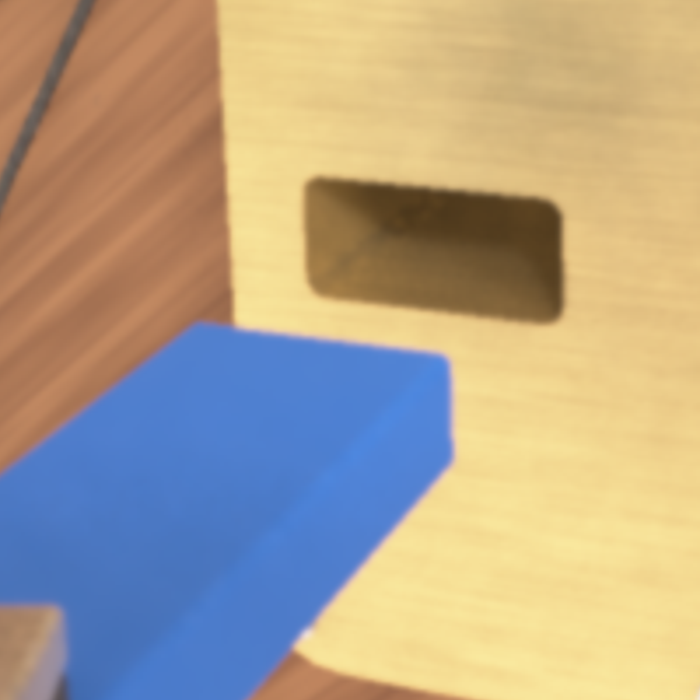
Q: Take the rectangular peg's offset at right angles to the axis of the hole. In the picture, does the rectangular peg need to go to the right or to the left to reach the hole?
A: It needs to go to the right.

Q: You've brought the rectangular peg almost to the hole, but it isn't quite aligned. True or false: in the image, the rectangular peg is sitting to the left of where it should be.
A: True

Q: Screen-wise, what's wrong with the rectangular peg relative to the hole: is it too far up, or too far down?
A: It's too far down on the screen.
